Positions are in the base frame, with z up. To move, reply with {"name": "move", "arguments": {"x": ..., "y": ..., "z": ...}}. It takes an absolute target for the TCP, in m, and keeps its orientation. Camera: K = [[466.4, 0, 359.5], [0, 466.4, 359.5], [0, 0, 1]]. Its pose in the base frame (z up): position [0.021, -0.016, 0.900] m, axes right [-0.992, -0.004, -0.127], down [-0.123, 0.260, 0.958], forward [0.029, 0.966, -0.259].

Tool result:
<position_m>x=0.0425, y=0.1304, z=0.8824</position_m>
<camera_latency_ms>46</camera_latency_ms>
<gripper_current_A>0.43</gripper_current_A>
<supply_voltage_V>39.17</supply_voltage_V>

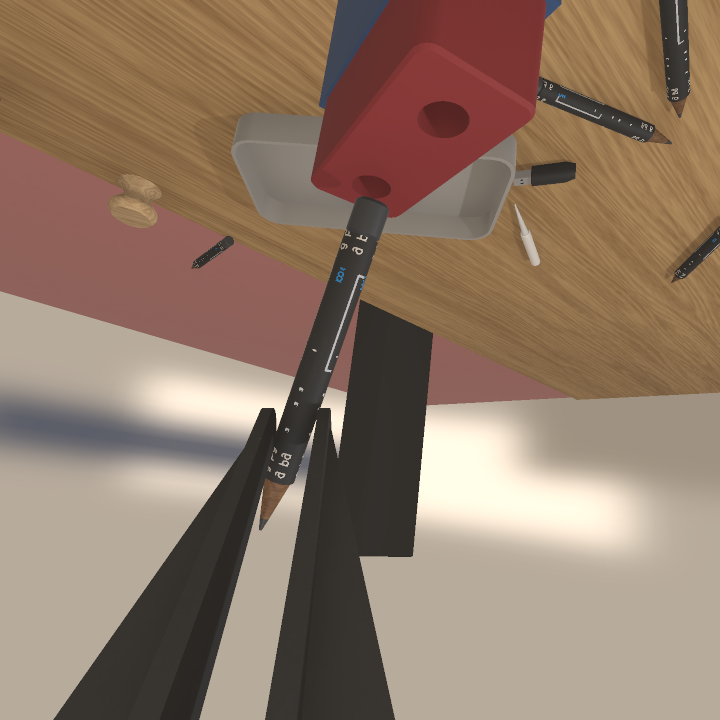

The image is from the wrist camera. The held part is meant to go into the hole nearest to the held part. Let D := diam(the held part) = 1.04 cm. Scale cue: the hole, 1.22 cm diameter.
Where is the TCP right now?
x=0.0425, y=0.1304, z=0.8824
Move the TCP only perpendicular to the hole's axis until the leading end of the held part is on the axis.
{"name": "move", "arguments": {"x": 0.0443, "y": 0.1345, "z": 0.8820}}
